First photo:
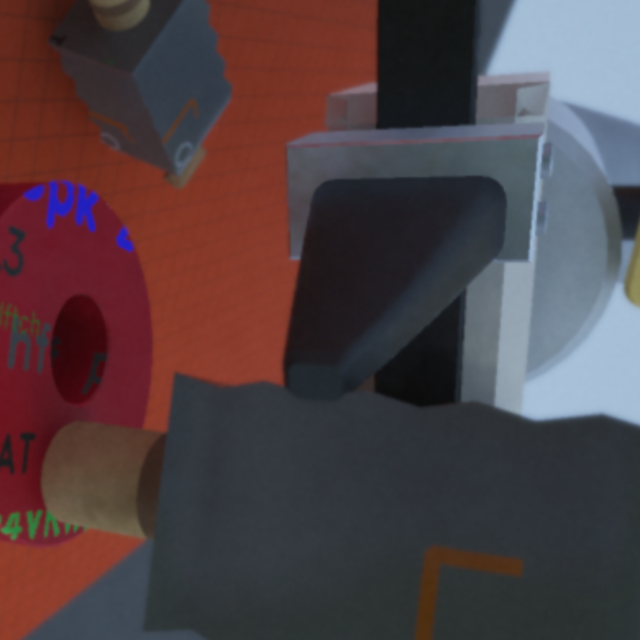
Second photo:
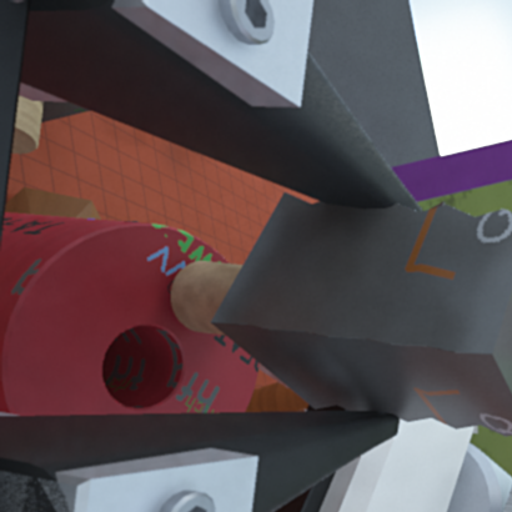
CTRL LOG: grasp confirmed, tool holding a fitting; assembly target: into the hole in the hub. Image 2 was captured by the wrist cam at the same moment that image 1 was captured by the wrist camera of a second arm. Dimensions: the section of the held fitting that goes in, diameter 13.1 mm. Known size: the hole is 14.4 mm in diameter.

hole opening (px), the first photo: (82, 349)
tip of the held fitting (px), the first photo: (70, 470)
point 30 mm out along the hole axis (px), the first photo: (306, 365)
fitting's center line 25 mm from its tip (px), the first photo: (252, 501)
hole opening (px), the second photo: (146, 367)
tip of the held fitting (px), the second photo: (200, 296)
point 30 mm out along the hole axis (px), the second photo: (296, 388)
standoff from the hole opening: 1 mm
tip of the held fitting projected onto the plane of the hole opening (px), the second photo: (196, 296)
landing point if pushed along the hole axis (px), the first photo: (65, 470)
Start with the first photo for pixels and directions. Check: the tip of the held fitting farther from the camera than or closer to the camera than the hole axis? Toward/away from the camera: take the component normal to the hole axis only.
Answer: closer
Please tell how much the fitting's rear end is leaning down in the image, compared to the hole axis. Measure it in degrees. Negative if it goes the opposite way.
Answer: 1
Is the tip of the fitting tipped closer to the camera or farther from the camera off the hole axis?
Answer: farther
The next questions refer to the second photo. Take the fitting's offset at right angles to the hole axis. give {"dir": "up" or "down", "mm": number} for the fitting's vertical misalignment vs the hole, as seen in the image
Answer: {"dir": "up", "mm": 14}
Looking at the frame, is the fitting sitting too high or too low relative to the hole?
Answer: Too high
